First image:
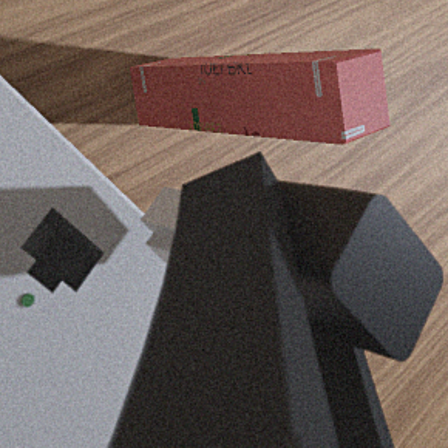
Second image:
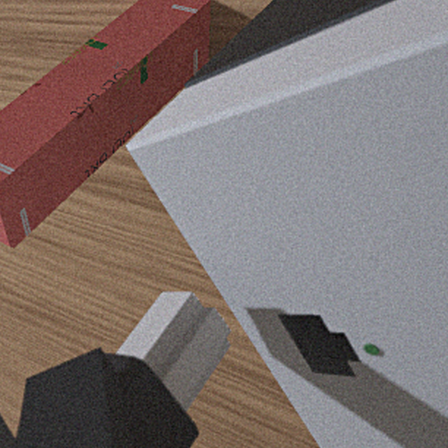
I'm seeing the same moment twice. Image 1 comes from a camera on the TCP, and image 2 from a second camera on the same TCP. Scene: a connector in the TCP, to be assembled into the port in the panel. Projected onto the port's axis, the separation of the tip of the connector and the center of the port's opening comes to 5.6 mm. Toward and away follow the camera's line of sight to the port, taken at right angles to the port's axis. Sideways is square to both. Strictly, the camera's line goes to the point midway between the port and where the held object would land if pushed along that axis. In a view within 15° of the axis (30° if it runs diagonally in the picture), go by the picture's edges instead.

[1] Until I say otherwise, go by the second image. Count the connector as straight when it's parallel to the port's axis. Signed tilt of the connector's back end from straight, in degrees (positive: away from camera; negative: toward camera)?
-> +2°

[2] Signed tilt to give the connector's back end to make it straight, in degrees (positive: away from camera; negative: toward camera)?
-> -2°

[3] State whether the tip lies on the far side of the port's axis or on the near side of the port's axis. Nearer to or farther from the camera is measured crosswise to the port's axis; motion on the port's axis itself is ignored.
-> far side

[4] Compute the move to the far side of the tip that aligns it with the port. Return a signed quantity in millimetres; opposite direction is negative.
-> -4
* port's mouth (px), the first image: (64, 250)
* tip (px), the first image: (173, 224)
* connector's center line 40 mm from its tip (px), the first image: (364, 272)
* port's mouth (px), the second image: (316, 345)
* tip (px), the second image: (197, 317)
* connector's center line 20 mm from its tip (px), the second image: (126, 416)
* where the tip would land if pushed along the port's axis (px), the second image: (215, 293)
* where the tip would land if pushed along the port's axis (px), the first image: (154, 219)

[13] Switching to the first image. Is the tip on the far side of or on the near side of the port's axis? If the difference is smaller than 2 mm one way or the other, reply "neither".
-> far side

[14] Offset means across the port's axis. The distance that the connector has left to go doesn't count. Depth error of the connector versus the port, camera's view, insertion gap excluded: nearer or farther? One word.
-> farther
